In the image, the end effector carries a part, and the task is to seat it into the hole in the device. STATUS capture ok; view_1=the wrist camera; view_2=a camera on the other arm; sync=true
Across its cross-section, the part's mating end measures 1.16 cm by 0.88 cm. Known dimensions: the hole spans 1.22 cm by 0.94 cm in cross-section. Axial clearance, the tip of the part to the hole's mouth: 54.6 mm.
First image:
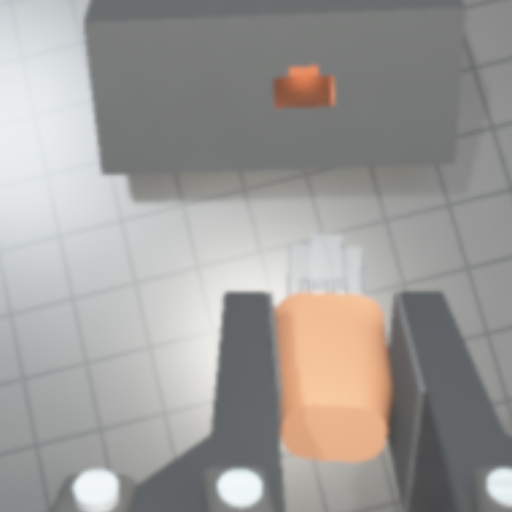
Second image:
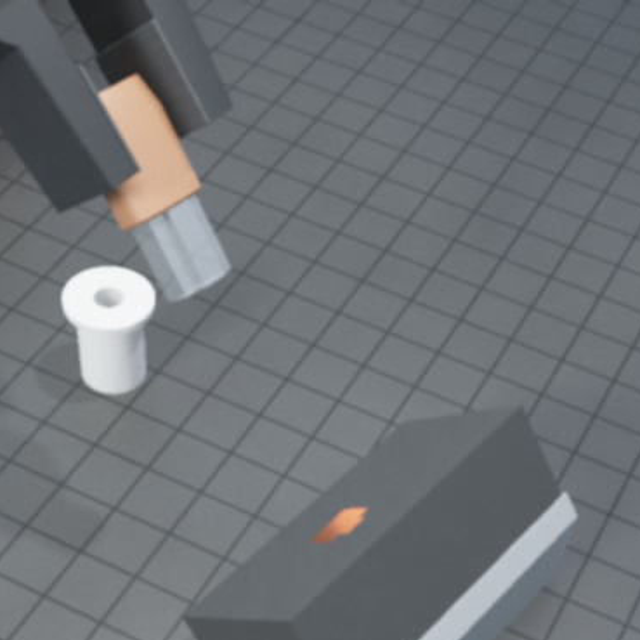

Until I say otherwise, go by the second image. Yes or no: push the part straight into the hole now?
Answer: No. Twist the part 3.1° counterclockwise, as seen from its rear end. Move the part 1.3 mm right and 1.2 mm toward the camera. Then push it straight in.
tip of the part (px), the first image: x=324, y=260
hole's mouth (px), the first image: x=303, y=92
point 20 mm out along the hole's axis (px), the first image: x=309, y=141
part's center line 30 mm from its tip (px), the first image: x=331, y=394
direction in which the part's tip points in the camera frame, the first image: [0.07, -0.48, 0.87]
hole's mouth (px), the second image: x=337, y=525
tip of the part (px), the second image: x=200, y=286
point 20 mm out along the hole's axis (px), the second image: x=292, y=442
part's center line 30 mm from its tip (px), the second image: x=122, y=131
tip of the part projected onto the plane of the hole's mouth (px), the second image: x=331, y=527
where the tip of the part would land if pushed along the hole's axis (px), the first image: x=305, y=99
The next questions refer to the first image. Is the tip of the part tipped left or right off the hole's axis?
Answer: right
